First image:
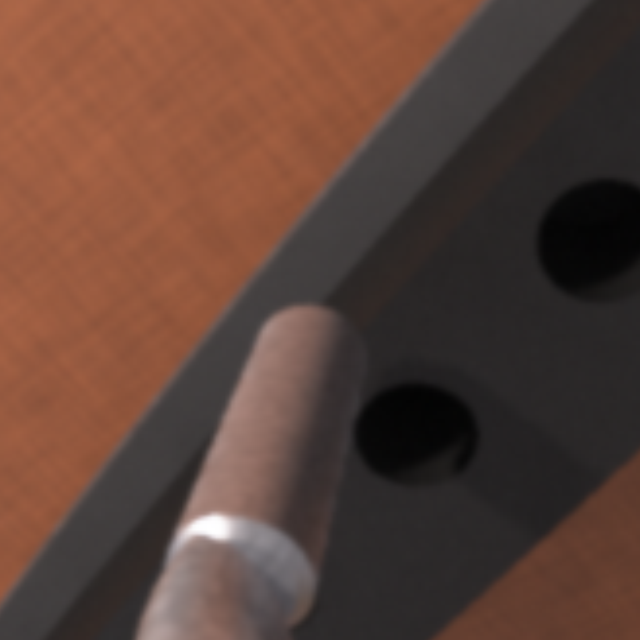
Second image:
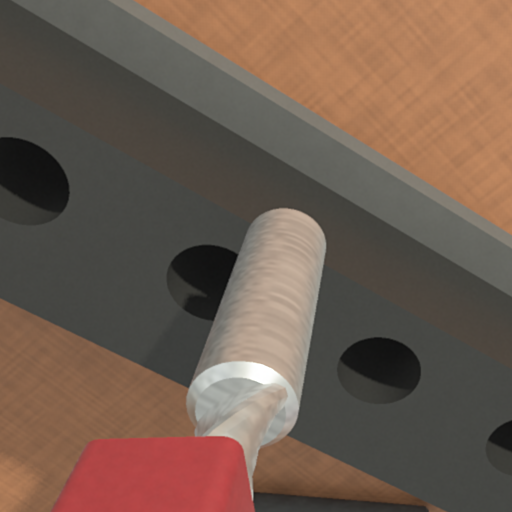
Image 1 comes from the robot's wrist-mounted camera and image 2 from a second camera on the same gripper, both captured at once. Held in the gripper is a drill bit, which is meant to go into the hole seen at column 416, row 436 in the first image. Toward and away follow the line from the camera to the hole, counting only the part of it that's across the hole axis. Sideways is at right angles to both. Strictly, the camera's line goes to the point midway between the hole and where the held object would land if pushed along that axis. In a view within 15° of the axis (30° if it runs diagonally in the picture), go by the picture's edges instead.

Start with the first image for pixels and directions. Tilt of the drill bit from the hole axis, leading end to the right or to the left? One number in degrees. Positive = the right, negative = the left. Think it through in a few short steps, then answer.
Leading end at (313,351)
30 mm back along its center line: (264,501)
If it were straight, that would be at (276,512)
The difference has a component of 13.1 px to the left
At about 11.2 px/mm, that's 13.1 / 11.2 = 1.2 mm
Its tail end leans asin(1.2 / 30) = 2° that way, so its leading end points to the right
Final answer: 2

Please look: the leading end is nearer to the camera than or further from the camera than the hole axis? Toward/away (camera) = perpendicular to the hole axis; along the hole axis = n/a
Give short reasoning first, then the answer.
The first image: leading end at (313,351), hole at (416,436)
The second image: leading end at (287,241), hole at (212,283)
Let g be the gap along the axis, d the offset away from the first image's camera, and s the offset to the right in the first image
s ≈ -13.3 mm
In the first image it looks -8.7 mm out along the axis: 0.54 g + 0.84 d + 0.07 s = -8.7
In the second image it looks 7.8 mm across the axis (right is positive): -0.92 d + 0.38 s = 7.8
Solving: g = 7.3 mm, d = -14.0 mm
Final answer: Nearer

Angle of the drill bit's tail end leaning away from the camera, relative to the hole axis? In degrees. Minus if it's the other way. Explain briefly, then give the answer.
Leading end at (313,351)
30 mm back along its center line: (264,501)
If it were straight, that would be at (276,512)
The difference has a component of 8.5 px nearer to the camera
At about 8.9 px/mm, that's 8.5 / 8.9 = 1.0 mm
Its tail end leans asin(1.0 / 30) = 2° that way, so its leading end points further from the camera
Final answer: -2

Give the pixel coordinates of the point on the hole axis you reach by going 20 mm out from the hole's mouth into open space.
(410,536)

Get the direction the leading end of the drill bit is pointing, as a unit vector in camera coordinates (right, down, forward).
[0.00, -0.45, 0.89]

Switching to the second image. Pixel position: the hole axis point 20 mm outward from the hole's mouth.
(181,354)

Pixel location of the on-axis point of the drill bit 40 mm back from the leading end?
(244,399)

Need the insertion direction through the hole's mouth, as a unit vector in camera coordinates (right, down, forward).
[-0.03, -0.48, 0.87]

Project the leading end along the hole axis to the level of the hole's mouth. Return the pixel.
(293,219)

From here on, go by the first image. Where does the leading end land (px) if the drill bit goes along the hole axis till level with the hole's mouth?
(320,321)
